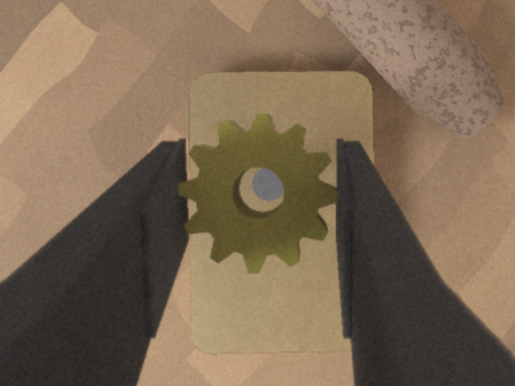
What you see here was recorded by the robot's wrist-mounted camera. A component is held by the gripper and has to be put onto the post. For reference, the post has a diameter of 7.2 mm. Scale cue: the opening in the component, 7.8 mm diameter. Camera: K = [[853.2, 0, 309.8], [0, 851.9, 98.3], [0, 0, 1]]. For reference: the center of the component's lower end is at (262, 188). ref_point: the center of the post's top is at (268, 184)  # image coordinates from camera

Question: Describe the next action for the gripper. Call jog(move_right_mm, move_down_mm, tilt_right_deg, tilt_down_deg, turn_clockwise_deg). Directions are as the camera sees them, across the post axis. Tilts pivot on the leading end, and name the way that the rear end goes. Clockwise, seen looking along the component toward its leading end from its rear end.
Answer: jog(0.4, 0.7, 2, -1, 0)
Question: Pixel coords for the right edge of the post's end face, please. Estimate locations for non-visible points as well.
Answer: (285, 184)
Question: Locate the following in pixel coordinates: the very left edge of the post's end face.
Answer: (252, 184)
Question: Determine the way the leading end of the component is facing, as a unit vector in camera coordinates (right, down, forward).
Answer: [0.00, 0.05, 1.00]
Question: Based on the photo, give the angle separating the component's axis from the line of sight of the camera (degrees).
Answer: 5 degrees
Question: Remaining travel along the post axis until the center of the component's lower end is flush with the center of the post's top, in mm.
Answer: Can't tell exactly when looking along the axis: probably 37 to 57 mm. A side view would help.
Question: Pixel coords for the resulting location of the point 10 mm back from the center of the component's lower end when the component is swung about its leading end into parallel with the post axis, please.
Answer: (261, 190)
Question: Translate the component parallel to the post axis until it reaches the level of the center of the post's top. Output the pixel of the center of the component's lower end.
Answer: (266, 181)
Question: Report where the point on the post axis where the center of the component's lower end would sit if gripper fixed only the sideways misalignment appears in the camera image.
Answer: (265, 192)
